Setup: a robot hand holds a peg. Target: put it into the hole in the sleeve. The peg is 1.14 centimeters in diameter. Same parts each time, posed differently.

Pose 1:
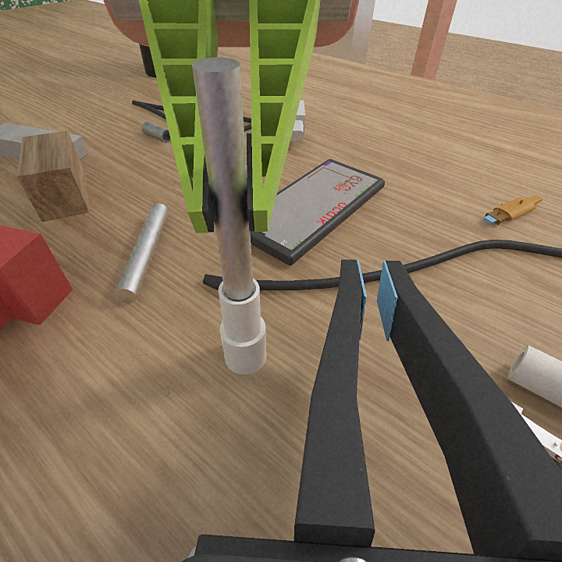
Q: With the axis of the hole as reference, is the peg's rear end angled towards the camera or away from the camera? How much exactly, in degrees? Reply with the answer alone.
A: 0°

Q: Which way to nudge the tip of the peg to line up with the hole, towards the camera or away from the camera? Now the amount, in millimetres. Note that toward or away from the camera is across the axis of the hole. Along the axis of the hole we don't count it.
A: 0.0 mm

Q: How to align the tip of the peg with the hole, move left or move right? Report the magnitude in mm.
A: 0.0 mm

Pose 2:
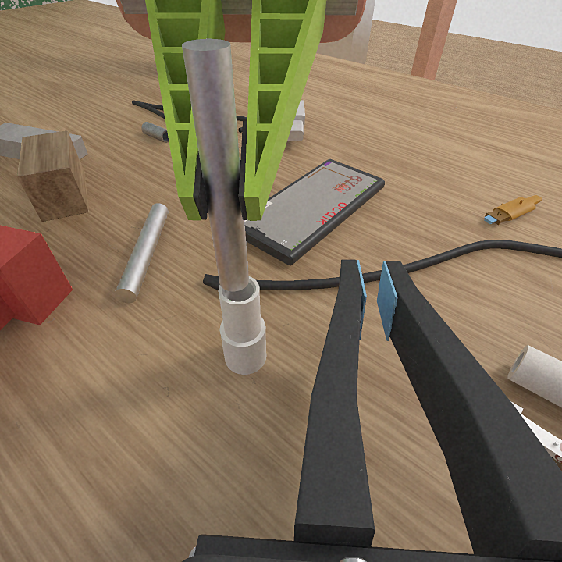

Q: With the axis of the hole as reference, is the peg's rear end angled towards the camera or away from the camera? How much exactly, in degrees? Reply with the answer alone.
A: 1° away

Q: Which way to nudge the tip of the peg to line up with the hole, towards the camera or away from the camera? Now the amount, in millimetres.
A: 1.1 mm towards

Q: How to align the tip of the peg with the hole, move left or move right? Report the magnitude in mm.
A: 1.4 mm right

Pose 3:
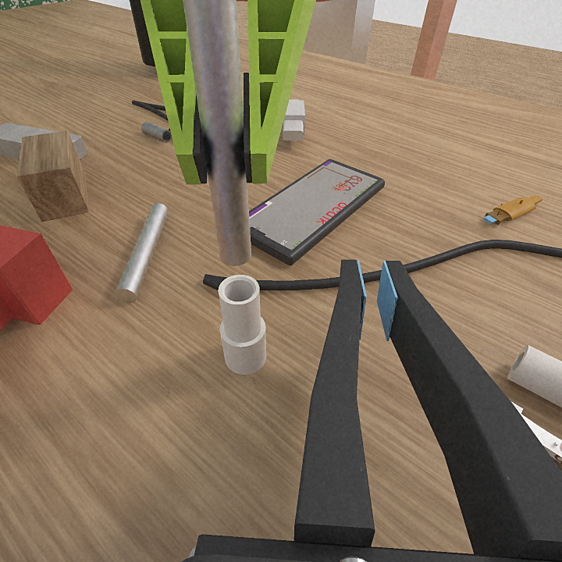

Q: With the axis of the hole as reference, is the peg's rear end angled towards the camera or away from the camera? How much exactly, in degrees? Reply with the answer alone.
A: 0°

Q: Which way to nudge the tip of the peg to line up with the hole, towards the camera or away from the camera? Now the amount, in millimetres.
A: 0.0 mm

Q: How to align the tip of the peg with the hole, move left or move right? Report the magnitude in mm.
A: 0.0 mm

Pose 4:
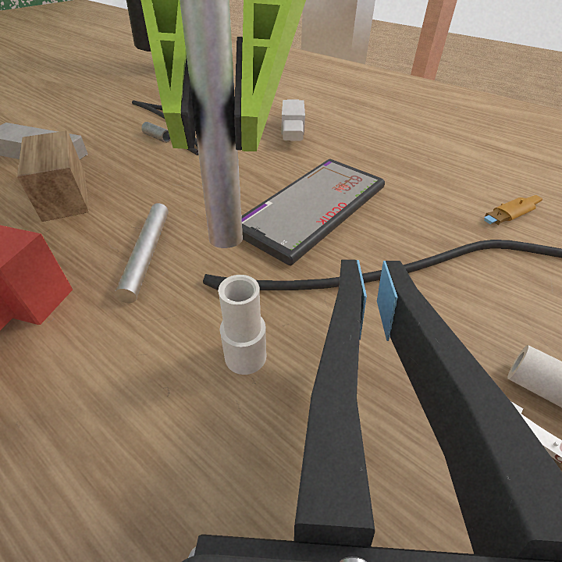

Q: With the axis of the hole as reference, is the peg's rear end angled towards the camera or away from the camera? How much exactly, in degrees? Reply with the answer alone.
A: 7° away

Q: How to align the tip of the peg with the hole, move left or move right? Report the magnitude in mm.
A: 2.7 mm right

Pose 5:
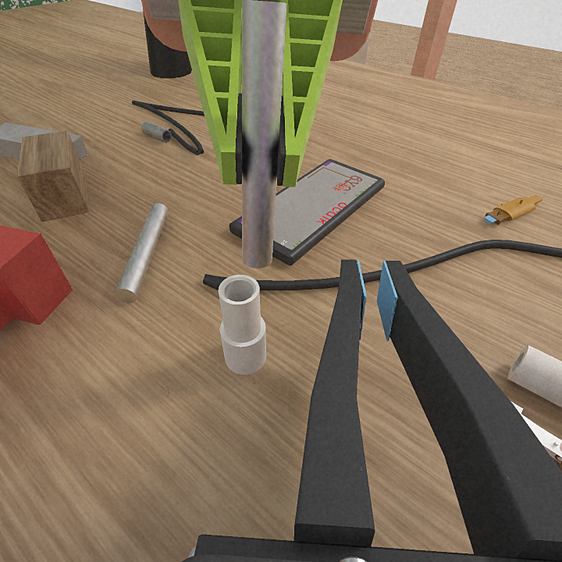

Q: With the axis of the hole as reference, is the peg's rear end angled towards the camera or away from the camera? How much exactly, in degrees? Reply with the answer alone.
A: 9° away

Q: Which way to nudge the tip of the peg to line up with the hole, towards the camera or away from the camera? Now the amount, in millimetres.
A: 4.2 mm towards

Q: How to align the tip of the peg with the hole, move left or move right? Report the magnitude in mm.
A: 7.8 mm left
